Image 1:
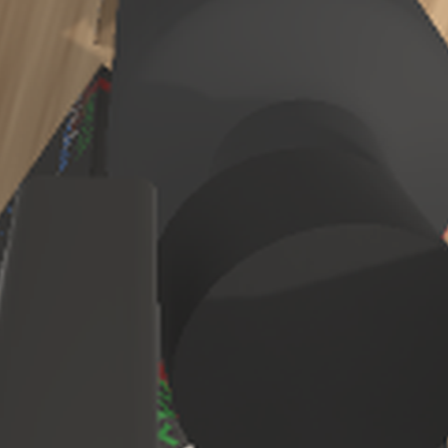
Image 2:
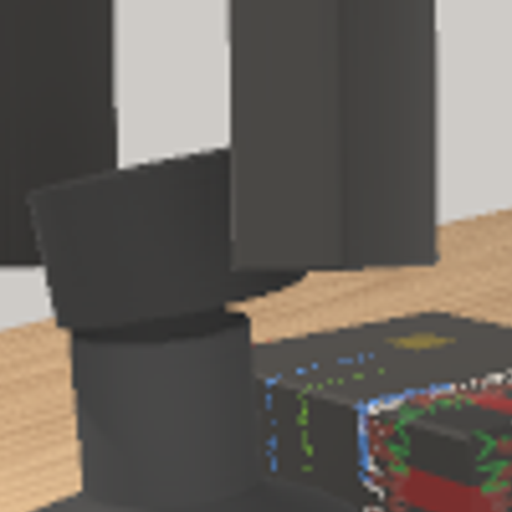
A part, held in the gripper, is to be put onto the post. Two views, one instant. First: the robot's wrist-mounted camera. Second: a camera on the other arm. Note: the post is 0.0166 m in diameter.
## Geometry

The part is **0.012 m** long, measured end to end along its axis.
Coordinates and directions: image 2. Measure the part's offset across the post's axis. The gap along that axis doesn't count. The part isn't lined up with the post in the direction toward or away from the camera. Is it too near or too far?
Too near

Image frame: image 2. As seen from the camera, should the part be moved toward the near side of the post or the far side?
far

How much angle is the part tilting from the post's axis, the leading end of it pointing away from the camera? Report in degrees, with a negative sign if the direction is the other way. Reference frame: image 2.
-4

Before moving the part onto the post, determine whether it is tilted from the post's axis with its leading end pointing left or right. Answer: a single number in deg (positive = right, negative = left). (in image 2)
7

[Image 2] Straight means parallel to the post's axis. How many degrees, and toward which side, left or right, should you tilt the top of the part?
7 degrees, right

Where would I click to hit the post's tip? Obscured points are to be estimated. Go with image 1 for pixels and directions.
x=319, y=264

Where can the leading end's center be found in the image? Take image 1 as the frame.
x=289, y=277

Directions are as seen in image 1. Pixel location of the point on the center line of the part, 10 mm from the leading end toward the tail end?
x=324, y=348

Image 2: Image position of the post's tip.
x=158, y=323

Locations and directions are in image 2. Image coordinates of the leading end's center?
x=182, y=301

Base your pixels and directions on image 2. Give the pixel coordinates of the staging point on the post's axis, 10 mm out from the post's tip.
x=149, y=214

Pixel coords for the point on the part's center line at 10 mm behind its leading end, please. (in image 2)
x=159, y=192

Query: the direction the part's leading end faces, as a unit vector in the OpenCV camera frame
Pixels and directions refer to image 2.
[0.21, 0.96, 0.18]

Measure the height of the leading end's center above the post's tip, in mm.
2.0 mm

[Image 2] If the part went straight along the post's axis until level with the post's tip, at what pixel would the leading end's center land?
x=184, y=323

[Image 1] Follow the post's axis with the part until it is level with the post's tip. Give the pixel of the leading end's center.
x=287, y=264

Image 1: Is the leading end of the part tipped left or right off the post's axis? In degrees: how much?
Left, 8°
